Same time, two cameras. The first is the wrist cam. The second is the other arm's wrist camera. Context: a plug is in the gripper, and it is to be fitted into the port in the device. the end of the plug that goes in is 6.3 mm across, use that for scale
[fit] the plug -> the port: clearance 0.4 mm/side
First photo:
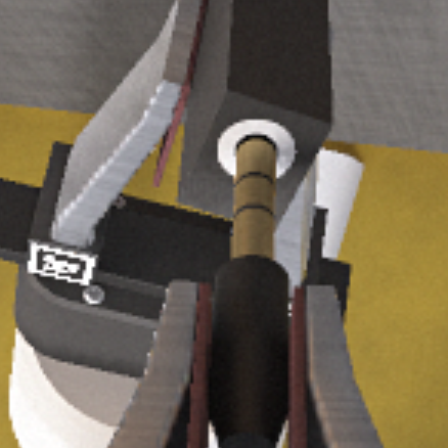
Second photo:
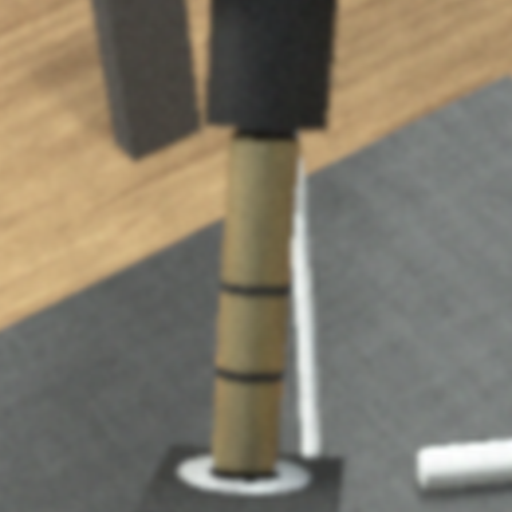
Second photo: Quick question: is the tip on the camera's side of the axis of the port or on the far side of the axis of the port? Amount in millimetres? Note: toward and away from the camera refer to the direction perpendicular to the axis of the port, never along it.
0.0 mm

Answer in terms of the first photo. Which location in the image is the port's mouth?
[256, 151]

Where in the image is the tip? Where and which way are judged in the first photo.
[256, 151]

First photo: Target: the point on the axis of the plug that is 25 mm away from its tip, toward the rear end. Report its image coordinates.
[252, 258]

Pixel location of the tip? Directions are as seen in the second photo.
[244, 472]

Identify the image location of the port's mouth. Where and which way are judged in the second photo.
[244, 473]

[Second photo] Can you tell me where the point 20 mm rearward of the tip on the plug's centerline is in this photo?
[258, 251]

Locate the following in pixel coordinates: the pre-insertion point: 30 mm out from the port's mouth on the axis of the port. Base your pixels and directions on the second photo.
[265, 129]

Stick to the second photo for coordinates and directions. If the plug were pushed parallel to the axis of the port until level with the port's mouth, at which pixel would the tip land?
[244, 473]

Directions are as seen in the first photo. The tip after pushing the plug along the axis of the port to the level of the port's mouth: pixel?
[256, 151]

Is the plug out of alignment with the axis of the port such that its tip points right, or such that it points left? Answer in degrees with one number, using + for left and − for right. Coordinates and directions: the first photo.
0.0
